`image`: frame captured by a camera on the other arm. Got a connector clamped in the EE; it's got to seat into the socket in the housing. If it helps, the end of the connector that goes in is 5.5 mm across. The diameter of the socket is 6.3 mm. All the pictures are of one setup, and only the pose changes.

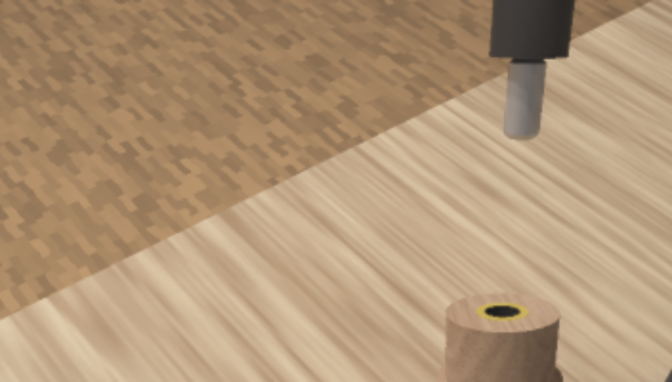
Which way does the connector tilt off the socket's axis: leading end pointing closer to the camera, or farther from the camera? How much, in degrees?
farther, 1 degree

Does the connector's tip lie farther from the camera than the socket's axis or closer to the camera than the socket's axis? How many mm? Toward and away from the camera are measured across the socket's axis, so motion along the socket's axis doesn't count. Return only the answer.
closer, 0.9 mm
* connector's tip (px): x=520, y=138
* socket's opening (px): x=502, y=311

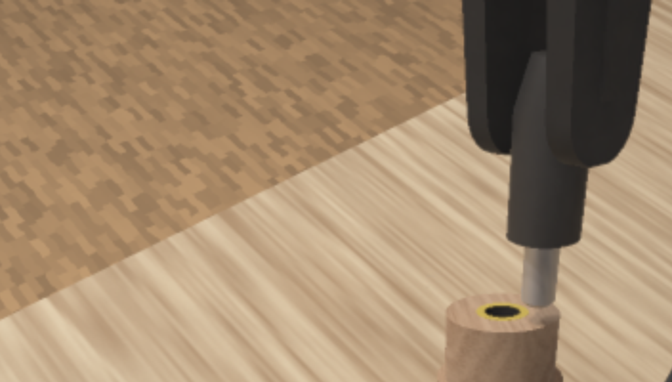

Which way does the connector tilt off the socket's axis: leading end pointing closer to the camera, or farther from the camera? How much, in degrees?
farther, 4 degrees

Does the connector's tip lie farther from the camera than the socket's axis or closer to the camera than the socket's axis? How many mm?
closer, 5.2 mm
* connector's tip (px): x=537, y=303
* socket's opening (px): x=502, y=311

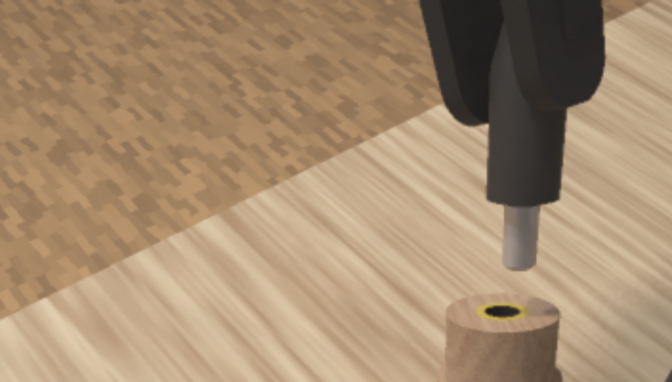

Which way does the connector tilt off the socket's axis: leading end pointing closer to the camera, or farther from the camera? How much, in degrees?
0 degrees

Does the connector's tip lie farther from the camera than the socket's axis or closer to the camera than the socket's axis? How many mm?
closer, 3.0 mm
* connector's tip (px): x=518, y=267
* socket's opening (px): x=502, y=311

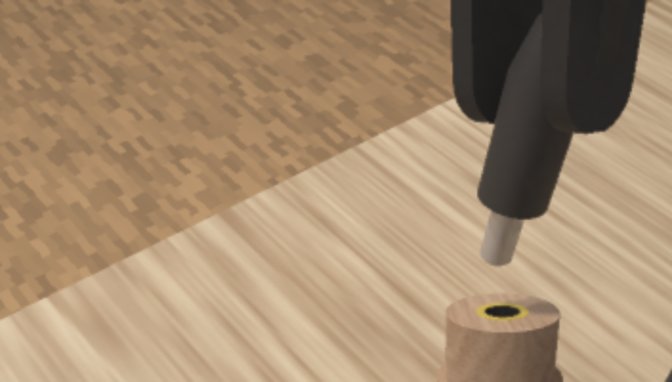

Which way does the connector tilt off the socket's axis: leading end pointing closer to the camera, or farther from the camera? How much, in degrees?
farther, 16 degrees

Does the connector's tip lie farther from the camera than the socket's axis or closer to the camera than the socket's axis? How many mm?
closer, 0.4 mm
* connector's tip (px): x=494, y=259
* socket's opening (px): x=502, y=311

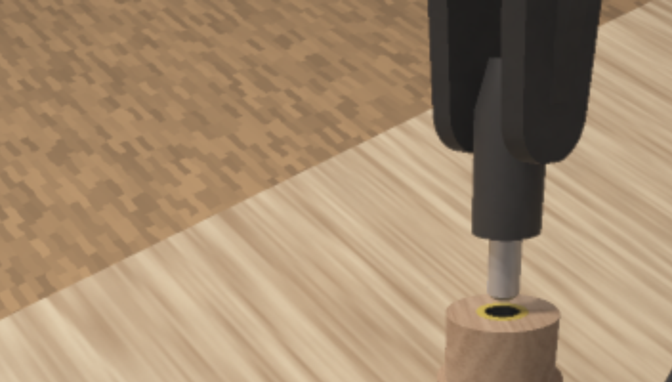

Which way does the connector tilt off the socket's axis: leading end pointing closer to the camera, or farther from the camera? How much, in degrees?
0 degrees

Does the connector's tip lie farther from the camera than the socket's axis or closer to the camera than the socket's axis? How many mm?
0.0 mm
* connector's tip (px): x=502, y=297
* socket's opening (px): x=502, y=311

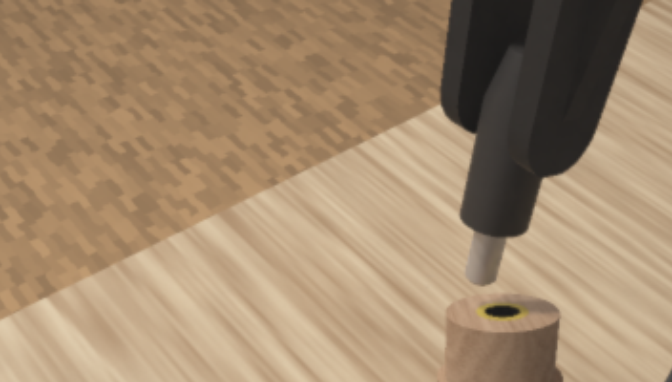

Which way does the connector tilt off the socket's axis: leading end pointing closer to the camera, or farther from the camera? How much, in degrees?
farther, 13 degrees

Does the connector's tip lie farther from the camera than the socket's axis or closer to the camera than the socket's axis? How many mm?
farther, 1.0 mm
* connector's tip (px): x=479, y=279
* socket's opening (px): x=502, y=311

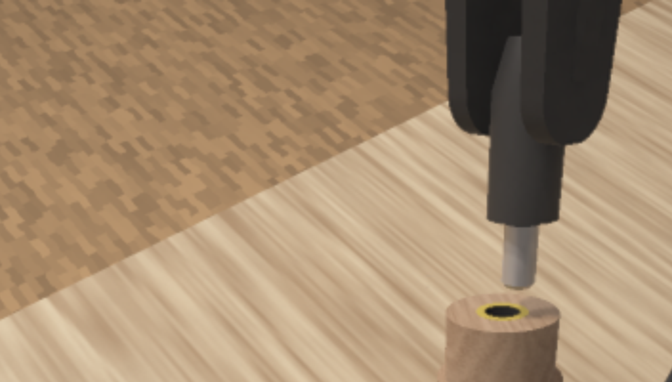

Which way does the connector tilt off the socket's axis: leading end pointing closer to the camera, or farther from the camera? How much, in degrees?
closer, 2 degrees

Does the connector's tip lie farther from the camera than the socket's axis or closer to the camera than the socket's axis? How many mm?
closer, 2.7 mm
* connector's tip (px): x=518, y=286
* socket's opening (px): x=502, y=311

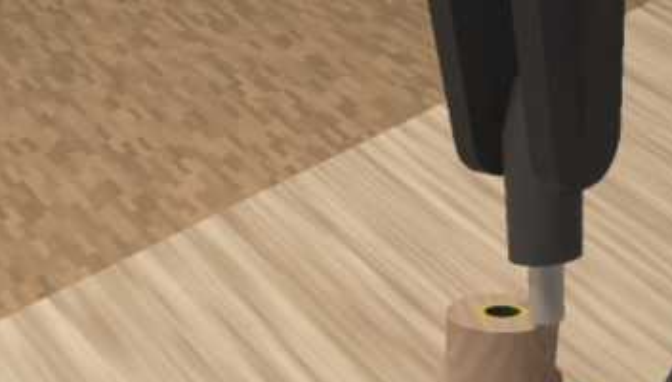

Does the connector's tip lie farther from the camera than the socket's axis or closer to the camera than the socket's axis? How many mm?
closer, 7.4 mm
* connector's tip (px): x=547, y=323
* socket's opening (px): x=502, y=311
